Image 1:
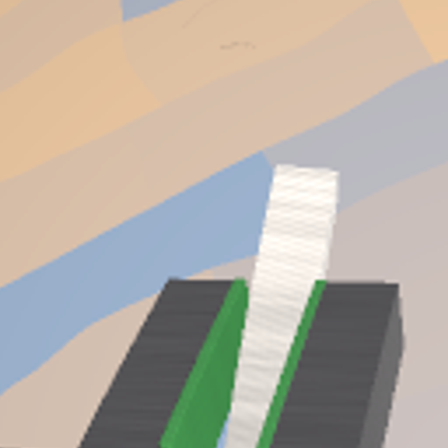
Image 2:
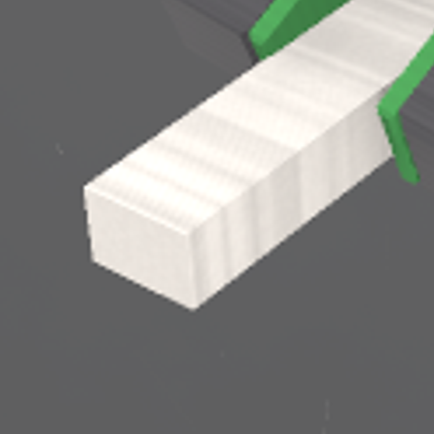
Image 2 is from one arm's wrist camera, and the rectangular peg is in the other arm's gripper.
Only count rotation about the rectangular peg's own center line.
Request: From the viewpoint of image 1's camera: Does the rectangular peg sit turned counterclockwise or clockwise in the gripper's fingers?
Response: Clockwise
